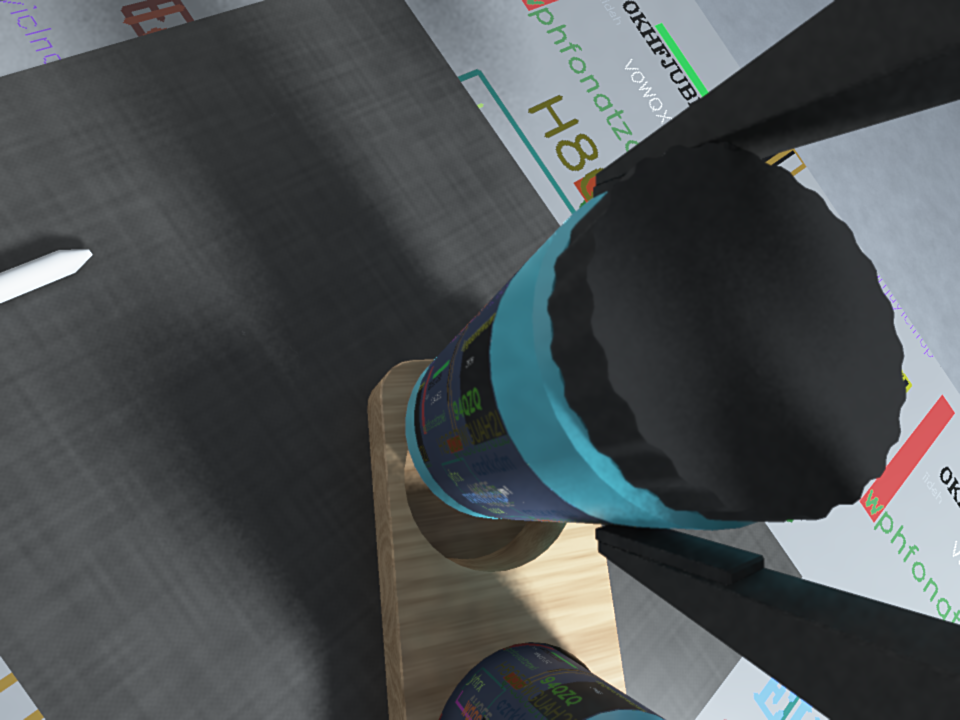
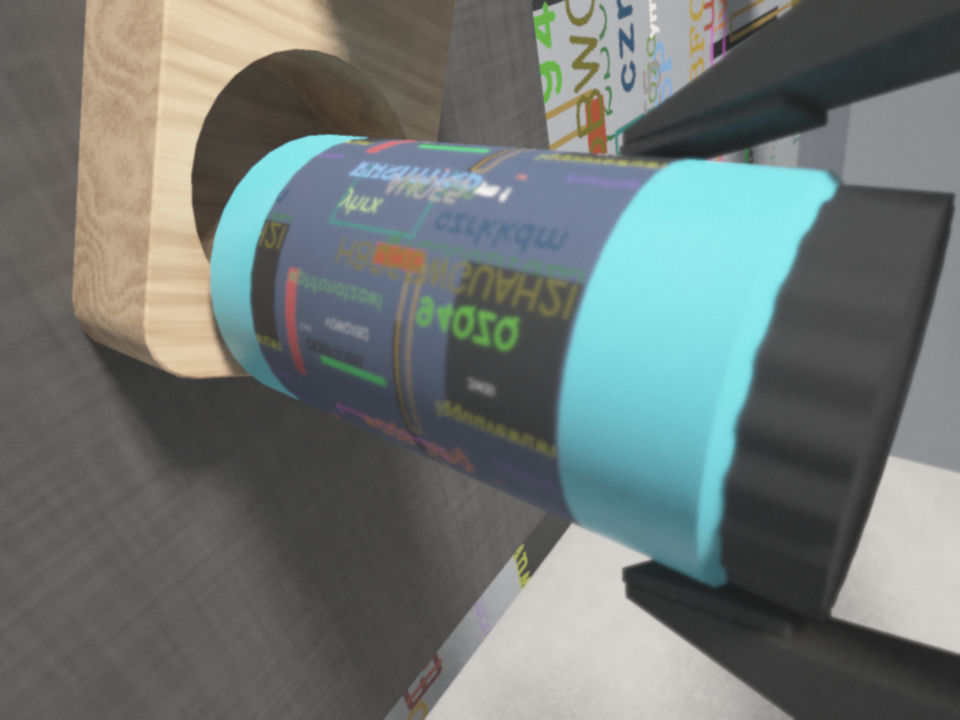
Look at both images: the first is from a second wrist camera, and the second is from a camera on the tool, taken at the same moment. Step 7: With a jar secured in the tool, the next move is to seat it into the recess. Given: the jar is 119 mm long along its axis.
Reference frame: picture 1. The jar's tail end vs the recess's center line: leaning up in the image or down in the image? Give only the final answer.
up
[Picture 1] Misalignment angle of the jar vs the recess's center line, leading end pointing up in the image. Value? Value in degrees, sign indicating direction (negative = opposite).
-2
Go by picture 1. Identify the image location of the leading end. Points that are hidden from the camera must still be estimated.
x=490, y=427
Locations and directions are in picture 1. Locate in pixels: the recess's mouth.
x=495, y=473
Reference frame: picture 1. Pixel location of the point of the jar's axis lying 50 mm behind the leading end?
x=554, y=401
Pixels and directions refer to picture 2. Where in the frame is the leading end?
x=325, y=269
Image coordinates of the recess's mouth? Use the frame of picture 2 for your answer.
x=321, y=199
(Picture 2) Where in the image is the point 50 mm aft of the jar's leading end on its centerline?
x=489, y=311
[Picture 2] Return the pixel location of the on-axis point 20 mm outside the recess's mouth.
x=380, y=205
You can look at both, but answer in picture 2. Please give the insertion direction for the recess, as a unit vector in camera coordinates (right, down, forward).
[-0.79, -0.20, 0.58]
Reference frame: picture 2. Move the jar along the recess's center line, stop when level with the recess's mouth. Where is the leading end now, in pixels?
x=317, y=268
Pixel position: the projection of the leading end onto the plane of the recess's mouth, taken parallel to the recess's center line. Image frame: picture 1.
x=487, y=427
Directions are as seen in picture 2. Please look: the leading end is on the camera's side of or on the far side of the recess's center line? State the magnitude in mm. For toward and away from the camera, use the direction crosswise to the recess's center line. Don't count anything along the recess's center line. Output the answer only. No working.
far side, 0.9 mm
